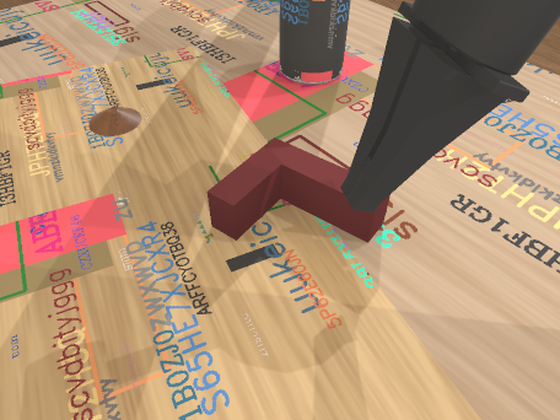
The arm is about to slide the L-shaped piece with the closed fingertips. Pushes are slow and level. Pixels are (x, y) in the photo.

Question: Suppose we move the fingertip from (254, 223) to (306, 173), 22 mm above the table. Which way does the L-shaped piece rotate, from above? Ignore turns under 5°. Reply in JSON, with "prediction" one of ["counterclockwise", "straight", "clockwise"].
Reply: {"prediction": "straight"}
